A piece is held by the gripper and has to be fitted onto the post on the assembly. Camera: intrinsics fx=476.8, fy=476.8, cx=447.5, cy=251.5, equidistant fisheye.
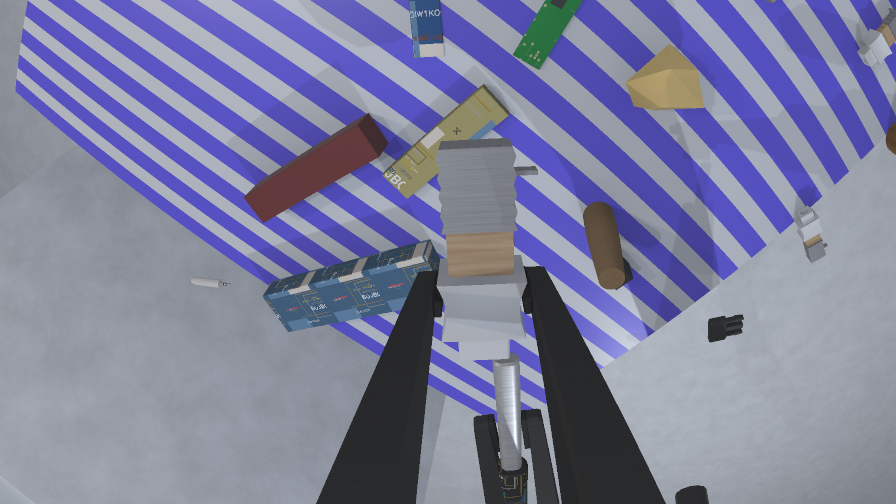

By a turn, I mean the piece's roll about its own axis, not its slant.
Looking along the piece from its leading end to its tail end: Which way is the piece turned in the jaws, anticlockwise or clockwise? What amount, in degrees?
0.0 degrees
